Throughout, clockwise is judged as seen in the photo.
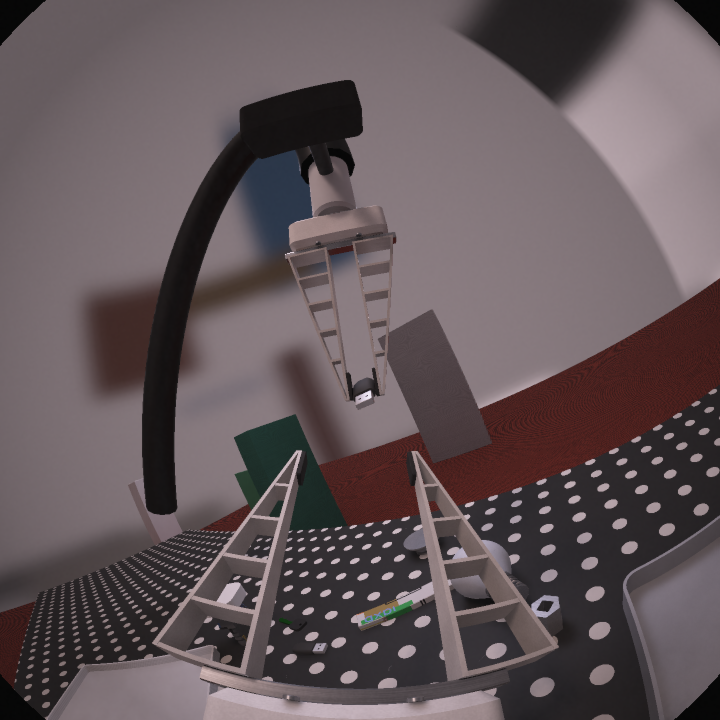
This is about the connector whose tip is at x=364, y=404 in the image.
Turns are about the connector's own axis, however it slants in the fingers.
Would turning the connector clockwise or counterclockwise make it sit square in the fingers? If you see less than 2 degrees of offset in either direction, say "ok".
clockwise
